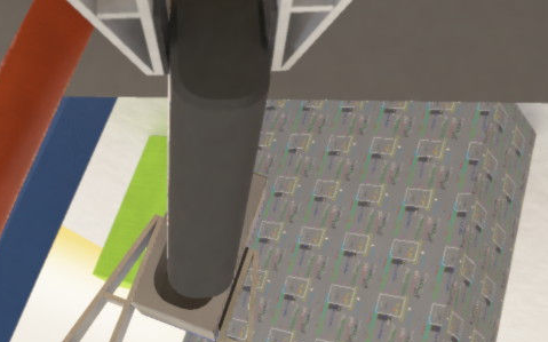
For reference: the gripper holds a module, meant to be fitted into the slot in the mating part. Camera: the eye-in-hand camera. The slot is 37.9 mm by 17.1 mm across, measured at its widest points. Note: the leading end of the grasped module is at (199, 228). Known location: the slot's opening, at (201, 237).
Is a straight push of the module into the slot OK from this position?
Not yet. Swing the module's tail end 4° left and 13° down in the image, pivoting on its tip. Roll it 22° clockwise, as seen from its tail end. Then slide it straight in.
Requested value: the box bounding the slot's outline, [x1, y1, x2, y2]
[154, 170, 246, 310]
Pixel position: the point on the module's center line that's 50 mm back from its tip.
(208, 123)
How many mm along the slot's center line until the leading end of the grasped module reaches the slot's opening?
Unclear from nearly end-on: probably 12 to 35 mm. A side view would help.
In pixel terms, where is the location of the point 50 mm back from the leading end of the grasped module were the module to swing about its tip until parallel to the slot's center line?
(190, 175)
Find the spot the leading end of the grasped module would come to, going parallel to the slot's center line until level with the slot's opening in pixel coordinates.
(201, 239)
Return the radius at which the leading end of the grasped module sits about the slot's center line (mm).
0 mm
